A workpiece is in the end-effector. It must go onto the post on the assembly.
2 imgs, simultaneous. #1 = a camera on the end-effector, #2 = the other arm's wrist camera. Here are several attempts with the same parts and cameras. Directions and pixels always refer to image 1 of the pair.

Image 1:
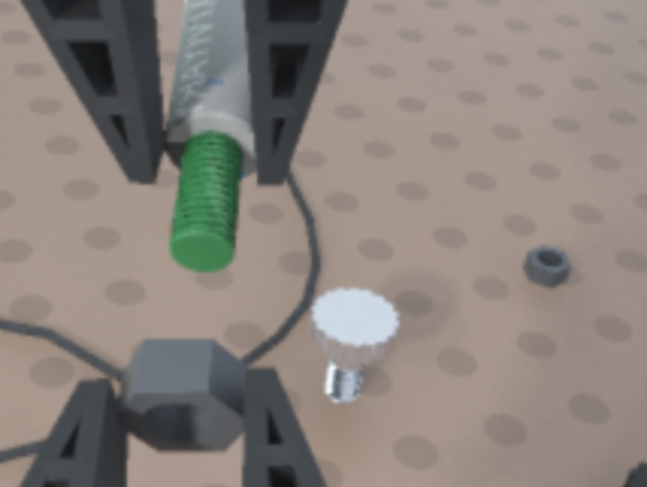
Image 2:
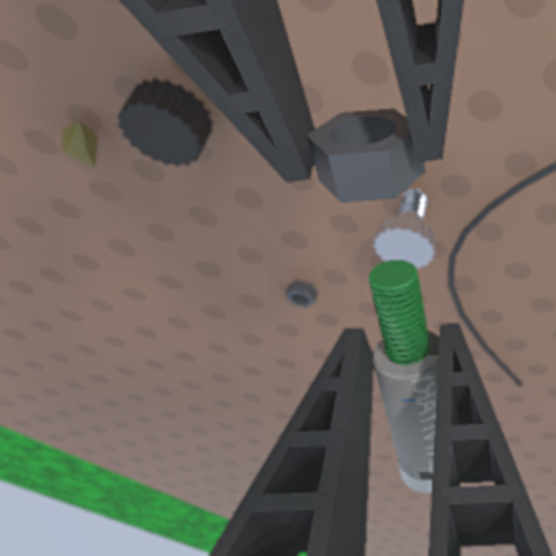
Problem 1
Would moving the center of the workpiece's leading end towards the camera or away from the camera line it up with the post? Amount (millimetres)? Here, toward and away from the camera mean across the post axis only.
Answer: Away, 0.3 mm
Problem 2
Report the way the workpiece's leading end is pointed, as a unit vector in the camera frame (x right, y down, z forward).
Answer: [0.04, -0.84, 0.53]
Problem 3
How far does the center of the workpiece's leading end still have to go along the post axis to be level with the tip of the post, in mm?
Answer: 20.9 mm

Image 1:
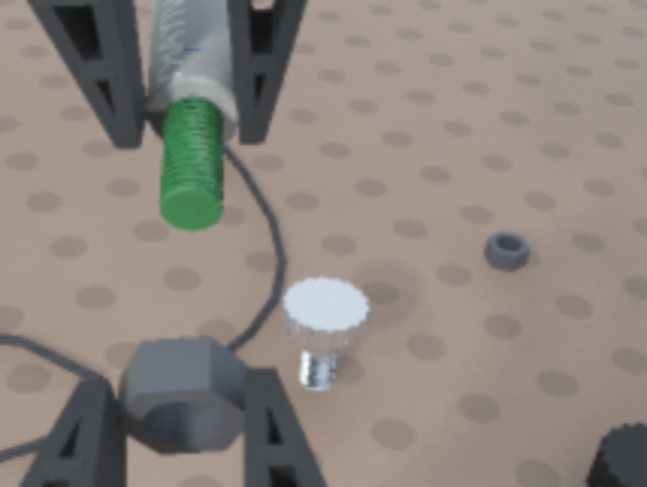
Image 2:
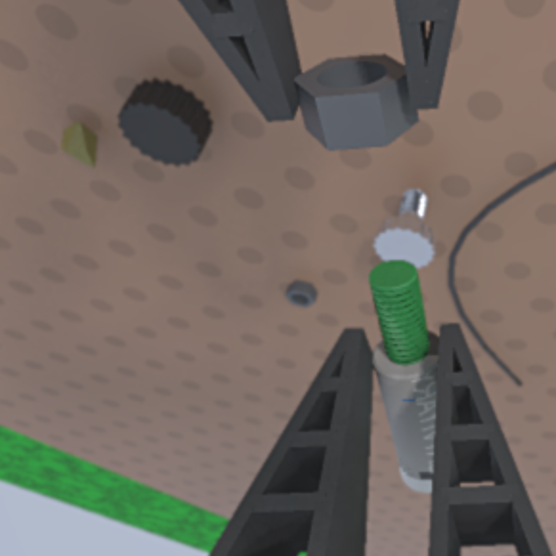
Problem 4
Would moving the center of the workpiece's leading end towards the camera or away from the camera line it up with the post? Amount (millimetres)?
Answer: 0.0 mm
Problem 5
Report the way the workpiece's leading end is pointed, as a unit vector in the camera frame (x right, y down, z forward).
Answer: [-0.04, -0.83, 0.56]
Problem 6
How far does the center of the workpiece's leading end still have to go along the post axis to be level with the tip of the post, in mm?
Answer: 29.9 mm

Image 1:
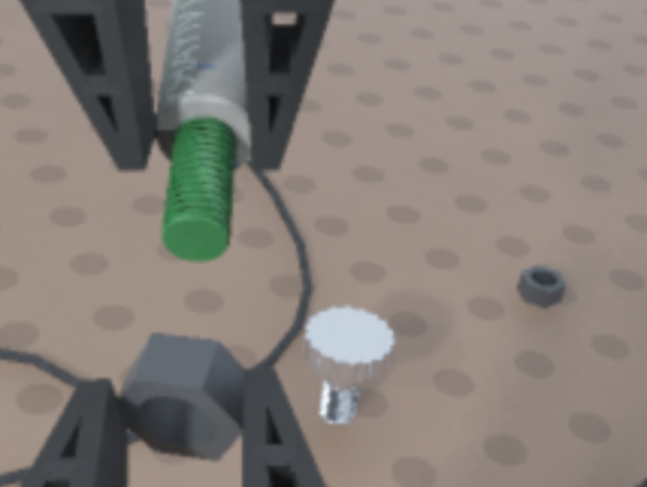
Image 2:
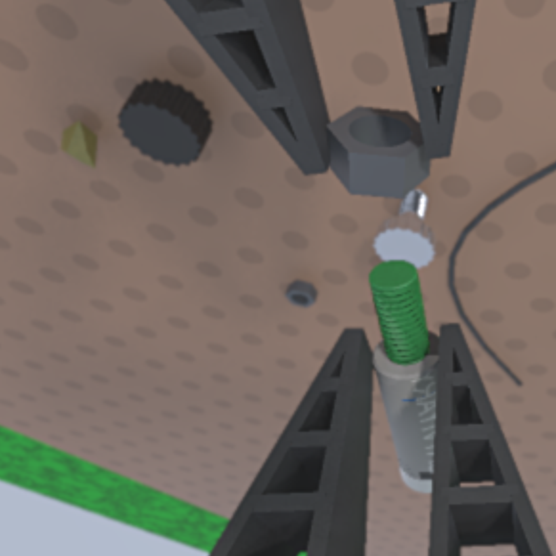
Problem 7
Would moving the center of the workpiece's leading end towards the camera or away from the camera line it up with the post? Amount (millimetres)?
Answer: Towards, 7.6 mm
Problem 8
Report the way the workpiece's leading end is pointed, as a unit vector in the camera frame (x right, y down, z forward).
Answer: [0.21, -0.76, 0.61]
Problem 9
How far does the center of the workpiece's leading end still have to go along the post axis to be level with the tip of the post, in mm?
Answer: 17.5 mm
